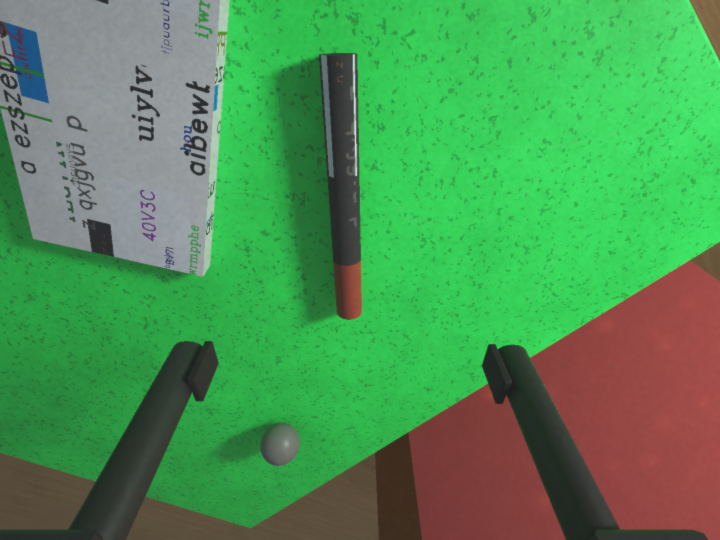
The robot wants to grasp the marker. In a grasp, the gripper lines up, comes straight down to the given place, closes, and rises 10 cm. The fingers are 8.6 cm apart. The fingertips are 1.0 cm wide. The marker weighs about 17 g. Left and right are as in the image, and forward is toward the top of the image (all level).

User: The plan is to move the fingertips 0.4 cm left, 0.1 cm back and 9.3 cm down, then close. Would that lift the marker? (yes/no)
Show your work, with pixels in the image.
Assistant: Open fingertips: [265, 222] and [424, 225]
Their height above the table: 0.7 cm
Way in: clear.
The fingers overlap it by 0.9 cm from their tips.
Width at the pads: 1.5 cm
Once gripped, the pads press on it head-on.
Weight: about 17 g
Center of mass: [344, 210], 0.8 cm horizontally from the middle of where it's gripped
The pads can hold that.
Answer: yes
